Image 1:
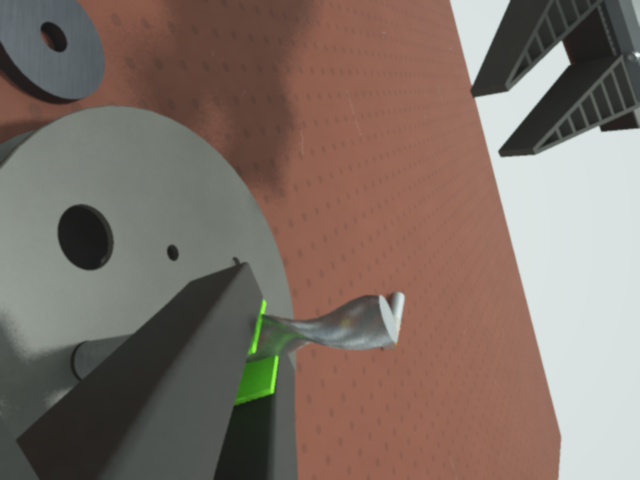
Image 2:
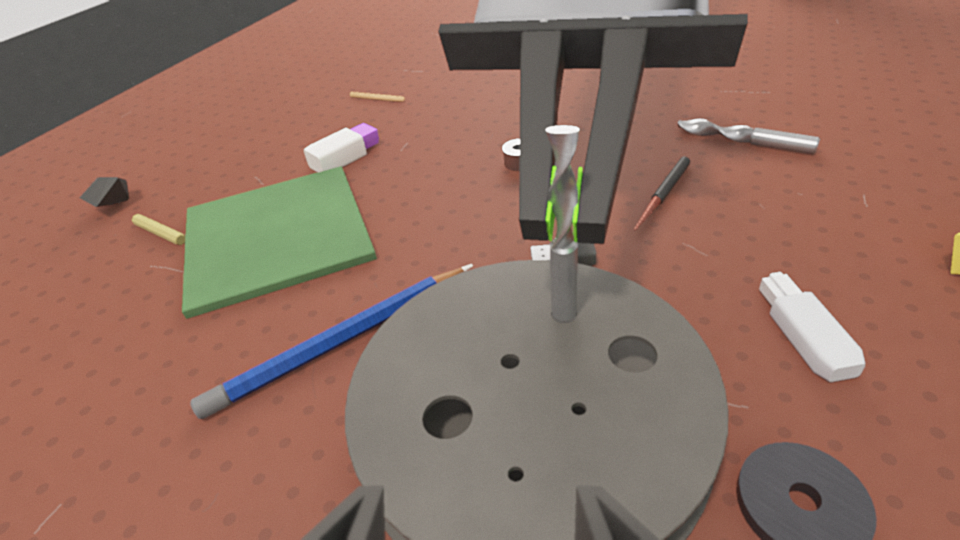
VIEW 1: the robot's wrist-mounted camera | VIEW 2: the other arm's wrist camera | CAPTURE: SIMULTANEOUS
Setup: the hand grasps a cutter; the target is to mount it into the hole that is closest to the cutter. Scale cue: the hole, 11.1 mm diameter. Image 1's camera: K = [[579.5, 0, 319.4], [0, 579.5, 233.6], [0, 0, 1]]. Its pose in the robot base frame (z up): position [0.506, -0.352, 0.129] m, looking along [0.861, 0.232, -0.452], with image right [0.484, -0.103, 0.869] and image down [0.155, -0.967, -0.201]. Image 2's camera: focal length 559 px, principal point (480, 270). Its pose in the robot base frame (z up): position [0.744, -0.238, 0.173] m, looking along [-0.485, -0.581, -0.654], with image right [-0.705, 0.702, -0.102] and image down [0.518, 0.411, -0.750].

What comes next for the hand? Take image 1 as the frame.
It's lined up and straight, so guide it straight in.
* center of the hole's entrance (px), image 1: (88, 361)
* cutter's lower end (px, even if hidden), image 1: (88, 361)
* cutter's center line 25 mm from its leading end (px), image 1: (159, 351)
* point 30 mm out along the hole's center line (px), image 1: (174, 349)
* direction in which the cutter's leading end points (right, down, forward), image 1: [-0.87, 0.20, 0.45]
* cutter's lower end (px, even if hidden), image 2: (564, 313)
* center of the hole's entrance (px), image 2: (564, 313)
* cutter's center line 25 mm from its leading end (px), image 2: (563, 269)
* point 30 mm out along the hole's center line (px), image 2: (563, 260)
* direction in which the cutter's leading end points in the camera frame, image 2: [0.10, 0.75, 0.65]
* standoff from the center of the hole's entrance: 0.2 mm
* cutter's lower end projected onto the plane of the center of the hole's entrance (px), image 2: (564, 313)
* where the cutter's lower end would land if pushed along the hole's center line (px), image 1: (88, 361)
